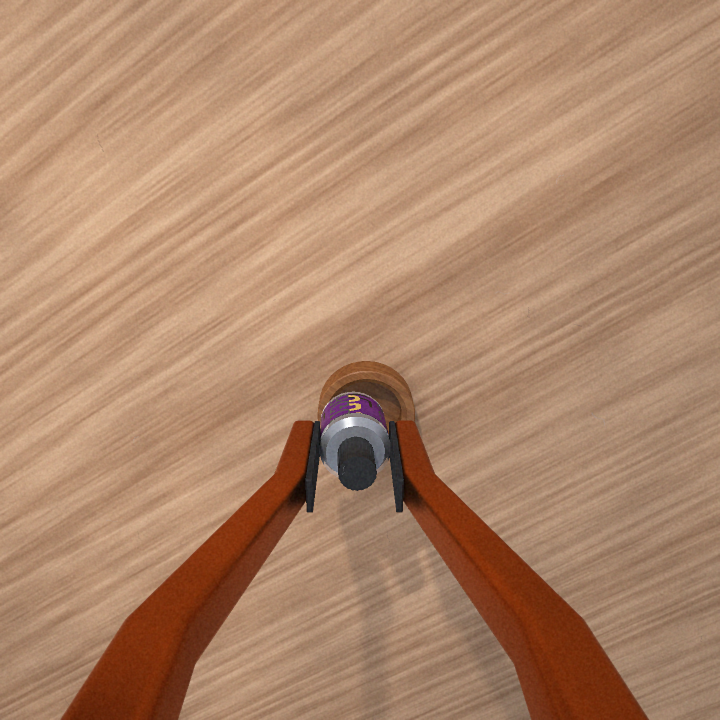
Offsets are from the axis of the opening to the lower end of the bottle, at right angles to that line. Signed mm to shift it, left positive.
-5 mm
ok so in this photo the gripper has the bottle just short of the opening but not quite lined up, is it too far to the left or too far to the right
too far to the left
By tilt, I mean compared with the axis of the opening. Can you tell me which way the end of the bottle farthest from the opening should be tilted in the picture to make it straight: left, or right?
Left
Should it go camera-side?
No.
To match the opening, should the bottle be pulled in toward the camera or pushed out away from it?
Pushed out
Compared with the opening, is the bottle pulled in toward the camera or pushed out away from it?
Pulled in
